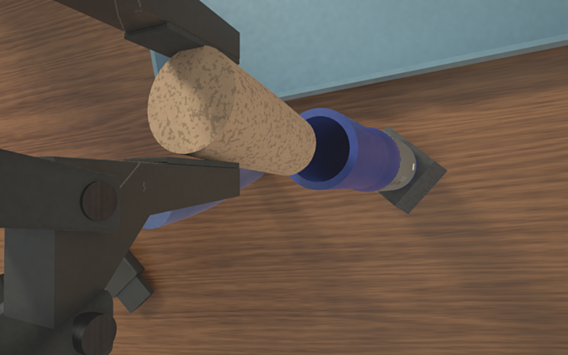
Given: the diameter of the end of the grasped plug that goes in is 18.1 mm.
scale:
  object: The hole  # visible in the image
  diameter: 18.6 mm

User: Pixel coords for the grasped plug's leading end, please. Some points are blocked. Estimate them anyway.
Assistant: (287, 145)

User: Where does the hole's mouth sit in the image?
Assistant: (317, 149)

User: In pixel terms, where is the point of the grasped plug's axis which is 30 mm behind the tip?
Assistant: (219, 113)

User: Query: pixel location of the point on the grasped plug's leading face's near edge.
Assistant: (314, 151)

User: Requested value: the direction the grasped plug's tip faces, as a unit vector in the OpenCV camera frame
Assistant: [0.44, 0.13, 0.89]

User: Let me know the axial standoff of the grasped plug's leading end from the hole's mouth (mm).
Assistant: 9.9 mm

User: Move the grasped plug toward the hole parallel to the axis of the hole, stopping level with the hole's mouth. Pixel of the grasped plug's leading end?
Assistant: (302, 148)

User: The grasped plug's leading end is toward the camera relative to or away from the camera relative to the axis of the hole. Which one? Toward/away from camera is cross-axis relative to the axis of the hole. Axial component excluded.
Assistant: Away

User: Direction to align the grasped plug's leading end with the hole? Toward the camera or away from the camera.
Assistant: Toward

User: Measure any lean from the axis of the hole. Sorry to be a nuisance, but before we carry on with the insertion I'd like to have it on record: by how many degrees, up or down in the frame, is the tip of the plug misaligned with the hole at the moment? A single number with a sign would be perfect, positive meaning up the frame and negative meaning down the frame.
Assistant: -7°

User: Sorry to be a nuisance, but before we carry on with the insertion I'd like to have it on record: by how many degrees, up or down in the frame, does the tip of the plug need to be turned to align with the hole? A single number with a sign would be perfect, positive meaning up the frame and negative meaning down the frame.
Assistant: +7°

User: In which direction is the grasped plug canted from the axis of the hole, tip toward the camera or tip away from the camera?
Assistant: Toward

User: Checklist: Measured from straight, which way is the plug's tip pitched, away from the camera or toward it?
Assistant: The tip is pitched 2° toward the camera.
